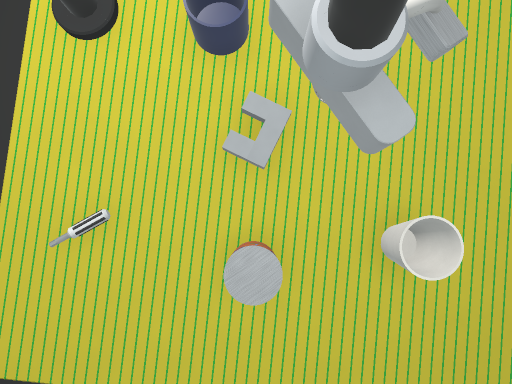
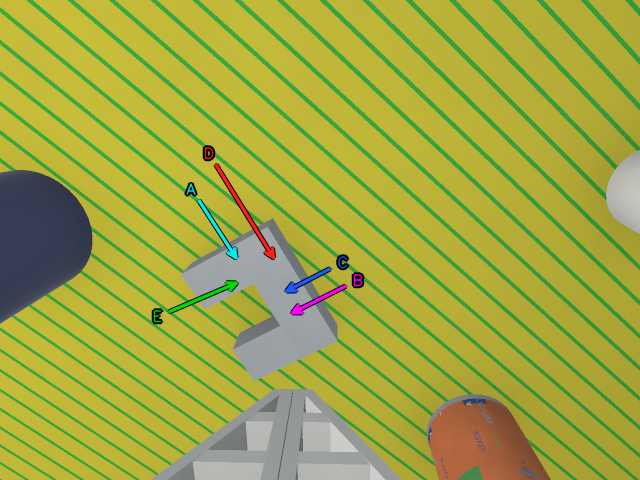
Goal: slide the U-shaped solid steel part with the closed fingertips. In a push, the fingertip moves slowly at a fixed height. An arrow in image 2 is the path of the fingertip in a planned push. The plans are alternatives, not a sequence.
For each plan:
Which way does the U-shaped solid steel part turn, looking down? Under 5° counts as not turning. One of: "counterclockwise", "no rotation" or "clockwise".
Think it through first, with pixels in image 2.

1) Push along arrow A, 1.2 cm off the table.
Center of mass: (268, 298)
Path: (199, 200) to (235, 257)
Looking along the push, its line passes 0.3 cm right of the center of mass.
That leaves almost no lever to turn it.
Answer: no rotation

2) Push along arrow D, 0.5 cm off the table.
Center of mass: (268, 298)
Path: (216, 165) to (273, 257)
Looking along the push, its line passes 1.6 cm left of the center of mass.
Pushing on the left turns it clockwise.
Answer: clockwise
